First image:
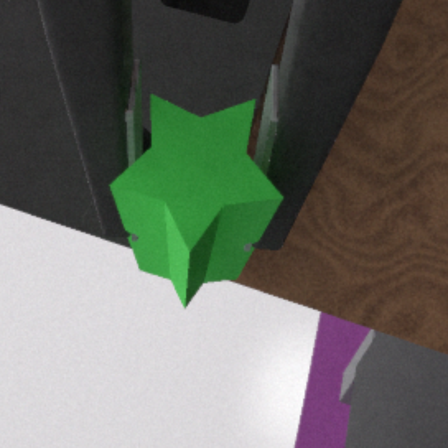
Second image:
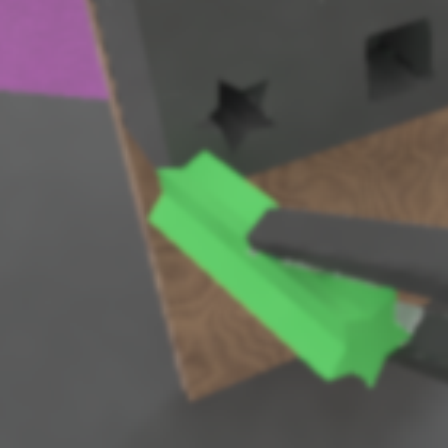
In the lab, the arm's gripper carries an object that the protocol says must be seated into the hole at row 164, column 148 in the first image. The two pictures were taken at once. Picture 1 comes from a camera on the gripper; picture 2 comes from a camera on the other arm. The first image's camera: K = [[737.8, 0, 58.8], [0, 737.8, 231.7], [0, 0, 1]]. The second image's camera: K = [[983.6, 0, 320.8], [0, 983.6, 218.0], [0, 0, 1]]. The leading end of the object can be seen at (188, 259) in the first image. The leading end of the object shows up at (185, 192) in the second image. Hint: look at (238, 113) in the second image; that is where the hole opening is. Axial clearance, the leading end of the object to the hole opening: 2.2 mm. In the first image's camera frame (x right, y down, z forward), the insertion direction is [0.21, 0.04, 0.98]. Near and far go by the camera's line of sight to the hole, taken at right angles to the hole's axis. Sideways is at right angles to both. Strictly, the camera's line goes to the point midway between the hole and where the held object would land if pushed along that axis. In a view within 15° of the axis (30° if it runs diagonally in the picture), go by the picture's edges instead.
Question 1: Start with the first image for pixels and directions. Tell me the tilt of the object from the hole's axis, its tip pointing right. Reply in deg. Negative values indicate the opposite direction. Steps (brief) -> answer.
Tip at (188, 259)
50 mm back along its center line: (192, 218)
If it were straight, that would be at (178, 258)
The difference has a component of 13.7 px right
At about 5.18 px/mm, that's 13.7 / 5.18 = 2.6 mm
Its tail end leans asin(2.6 / 50) = 3° that way, so its tip points left
Final answer: -3

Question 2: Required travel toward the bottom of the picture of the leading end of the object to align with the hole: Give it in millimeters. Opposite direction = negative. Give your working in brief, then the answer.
Tip at (188, 259), hole at (148, 164)
Gap along the axis ≈ 2.2 mm
Pushed straight in, it lands at (189, 259)
Its miss has a component of 95.4 px toward the bottom of the picture
Scale that way ≈ 3.74 px/mm
Offset = 95.4 / 3.74 = 25.5 mm
Final answer: -25.5

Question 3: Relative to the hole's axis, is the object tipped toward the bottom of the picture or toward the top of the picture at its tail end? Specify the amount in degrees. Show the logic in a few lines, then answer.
Tip at (188, 259)
50 mm back along its center line: (192, 218)
If it were straight, that would be at (178, 258)
The difference has a component of 40.1 px toward the top of the picture
At about 5.11 px/mm, that's 40.1 / 5.11 = 7.8 mm
Its tail end leans asin(7.8 / 50) = 9° that way, so its tip points toward the bottom of the picture
Final answer: Up, 9 degrees

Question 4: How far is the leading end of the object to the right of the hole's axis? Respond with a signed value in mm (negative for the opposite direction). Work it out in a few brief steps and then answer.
Tip at (188, 259), hole at (148, 164)
Gap along the axis ≈ 2.2 mm
Pushed straight in, it lands at (189, 259)
Its miss has a component of 39.8 px right
Scale that way ≈ 3.78 px/mm
Offset = 39.8 / 3.78 = 10.5 mm
Final answer: 10.5

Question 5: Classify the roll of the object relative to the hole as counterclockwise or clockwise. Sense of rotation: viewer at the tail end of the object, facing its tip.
Counterclockwise

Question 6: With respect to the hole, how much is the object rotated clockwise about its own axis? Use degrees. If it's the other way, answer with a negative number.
-14
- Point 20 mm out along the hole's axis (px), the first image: (141, 154)
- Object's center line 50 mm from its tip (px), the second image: (281, 269)
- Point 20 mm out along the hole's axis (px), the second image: (266, 142)
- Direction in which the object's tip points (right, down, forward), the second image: [-0.58, -0.42, 0.70]
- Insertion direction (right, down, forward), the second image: [-0.44, -0.48, 0.76]
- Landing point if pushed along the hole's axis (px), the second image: (183, 188)
